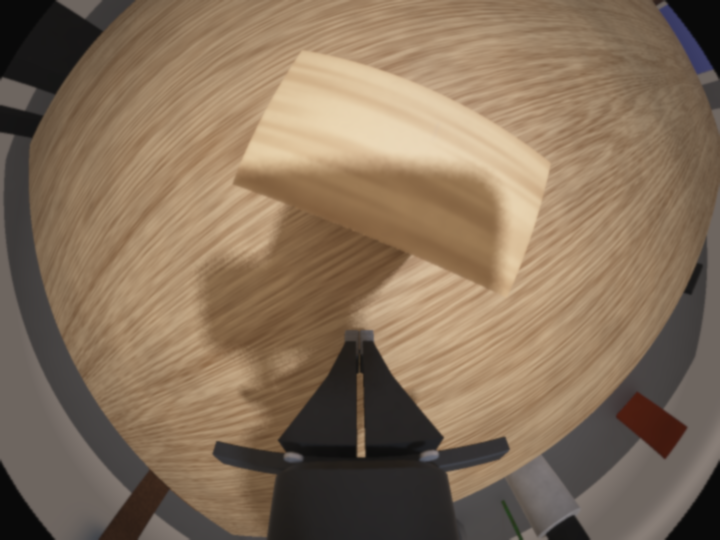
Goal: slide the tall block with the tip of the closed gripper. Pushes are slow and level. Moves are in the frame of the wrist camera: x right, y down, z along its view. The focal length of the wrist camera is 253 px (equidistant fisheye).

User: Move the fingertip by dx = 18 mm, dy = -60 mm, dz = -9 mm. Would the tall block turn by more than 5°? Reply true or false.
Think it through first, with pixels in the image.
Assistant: The push goes from [359, 339] to [401, 202].
In the image, it goes mostly up.
The center of mass is at [383, 195]. Projected to the push's height, it's at [376, 205].
The push's line passes right of the center of mass.
Pushing up, right of the center of mass, turns it counterclockwise.
Answer: true
